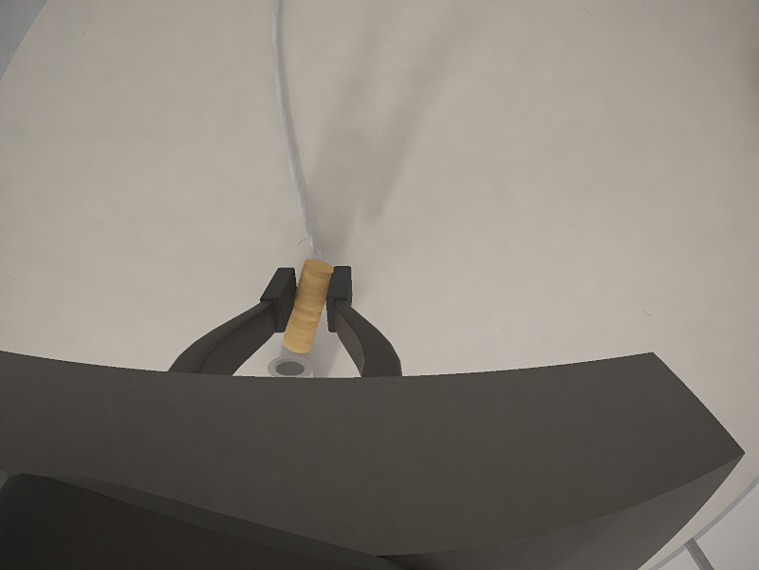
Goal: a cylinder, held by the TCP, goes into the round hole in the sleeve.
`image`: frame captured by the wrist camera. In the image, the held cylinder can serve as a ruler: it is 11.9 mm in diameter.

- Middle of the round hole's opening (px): x=290, y=366
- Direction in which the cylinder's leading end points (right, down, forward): [-0.33, 0.89, 0.32]

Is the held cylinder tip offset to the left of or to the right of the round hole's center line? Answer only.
Right

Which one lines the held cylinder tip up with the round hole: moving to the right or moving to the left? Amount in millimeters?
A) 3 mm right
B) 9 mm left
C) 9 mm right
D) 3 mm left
D
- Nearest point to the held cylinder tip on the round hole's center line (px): x=289, y=340
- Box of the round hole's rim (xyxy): [276, 359, 304, 374]
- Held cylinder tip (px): x=296, y=344
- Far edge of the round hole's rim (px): x=290, y=359
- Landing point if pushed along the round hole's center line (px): x=296, y=370

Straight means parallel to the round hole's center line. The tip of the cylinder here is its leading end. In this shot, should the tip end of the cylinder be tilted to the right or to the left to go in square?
It should be tilted to the right.

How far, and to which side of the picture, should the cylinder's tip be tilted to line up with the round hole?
13° to the right
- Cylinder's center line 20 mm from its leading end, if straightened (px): x=297, y=298
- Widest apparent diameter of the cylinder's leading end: 29 px
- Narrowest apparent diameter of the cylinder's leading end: 15 px

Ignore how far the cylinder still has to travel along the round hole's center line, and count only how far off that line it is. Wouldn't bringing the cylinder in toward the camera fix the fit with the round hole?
No

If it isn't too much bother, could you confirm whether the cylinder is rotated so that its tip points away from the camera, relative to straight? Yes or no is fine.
Yes
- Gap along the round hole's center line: 13 mm
